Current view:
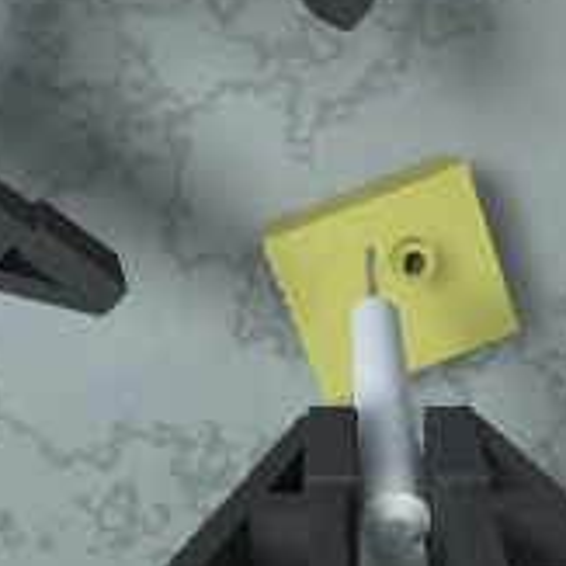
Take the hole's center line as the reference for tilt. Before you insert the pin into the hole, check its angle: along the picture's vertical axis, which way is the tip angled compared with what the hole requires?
Up
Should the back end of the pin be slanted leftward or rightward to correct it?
It should be slanted rightward.
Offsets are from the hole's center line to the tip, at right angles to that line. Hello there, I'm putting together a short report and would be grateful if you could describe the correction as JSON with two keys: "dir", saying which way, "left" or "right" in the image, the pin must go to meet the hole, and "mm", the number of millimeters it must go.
{"dir": "right", "mm": 11}
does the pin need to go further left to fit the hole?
no
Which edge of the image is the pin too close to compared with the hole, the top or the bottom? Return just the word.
top
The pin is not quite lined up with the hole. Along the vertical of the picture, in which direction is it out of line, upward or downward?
Upward
